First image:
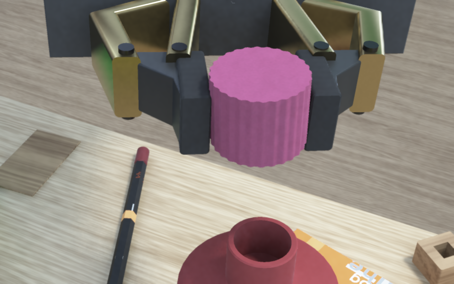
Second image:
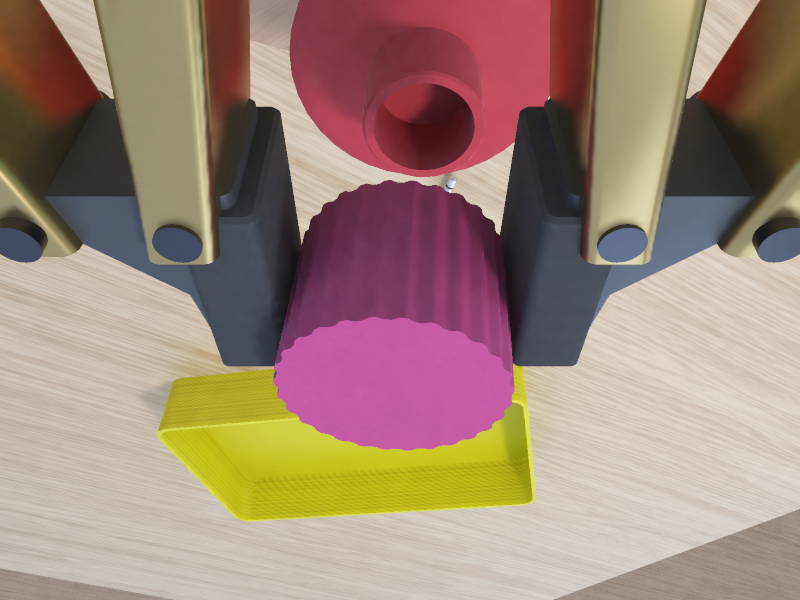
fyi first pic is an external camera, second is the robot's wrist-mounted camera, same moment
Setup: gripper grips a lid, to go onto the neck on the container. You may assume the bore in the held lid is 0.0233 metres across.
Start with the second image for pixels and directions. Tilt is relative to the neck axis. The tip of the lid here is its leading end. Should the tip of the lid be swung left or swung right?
It should be swung left.
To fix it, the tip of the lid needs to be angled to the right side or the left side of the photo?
It needs to be angled to the left side.
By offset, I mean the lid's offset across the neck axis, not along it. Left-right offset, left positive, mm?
3.0 mm
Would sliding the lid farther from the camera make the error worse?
No
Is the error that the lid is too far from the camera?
No
